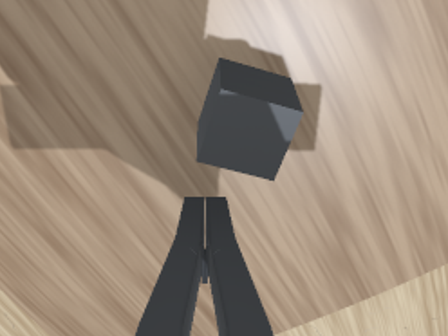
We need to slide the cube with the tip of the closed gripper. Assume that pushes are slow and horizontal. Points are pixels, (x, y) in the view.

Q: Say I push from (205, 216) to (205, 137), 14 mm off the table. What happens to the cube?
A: It slides, and turns clockwise by about 25° (seen from above).
